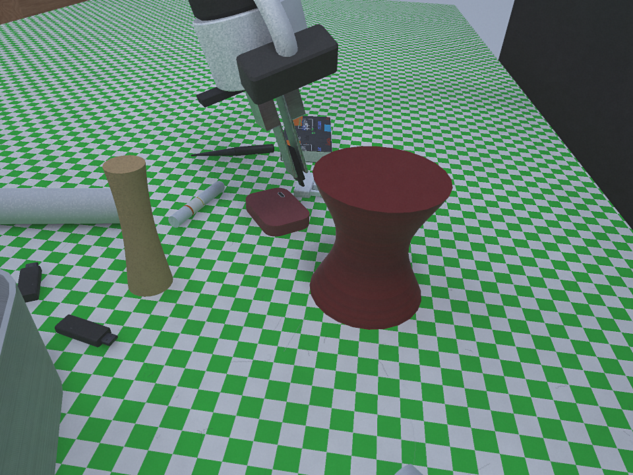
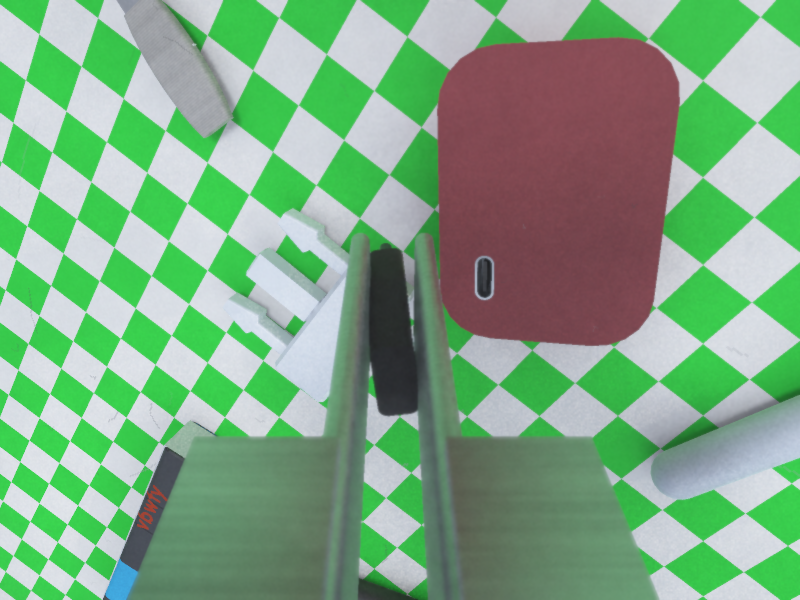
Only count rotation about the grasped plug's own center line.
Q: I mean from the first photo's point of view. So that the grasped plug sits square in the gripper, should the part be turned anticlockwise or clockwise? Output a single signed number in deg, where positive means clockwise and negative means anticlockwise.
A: +6.2
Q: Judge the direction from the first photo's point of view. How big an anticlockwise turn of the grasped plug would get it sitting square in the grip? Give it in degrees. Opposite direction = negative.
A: -6.2
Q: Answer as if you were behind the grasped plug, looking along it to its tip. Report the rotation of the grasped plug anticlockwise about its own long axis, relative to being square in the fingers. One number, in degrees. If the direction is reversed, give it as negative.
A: +6.2
